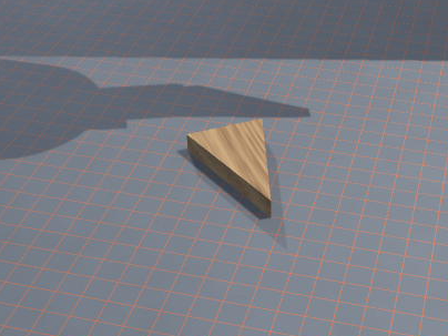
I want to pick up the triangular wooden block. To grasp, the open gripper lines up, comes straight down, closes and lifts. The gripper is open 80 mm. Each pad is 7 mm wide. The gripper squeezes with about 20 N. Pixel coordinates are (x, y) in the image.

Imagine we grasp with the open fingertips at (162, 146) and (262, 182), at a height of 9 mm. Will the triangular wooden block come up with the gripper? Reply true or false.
false
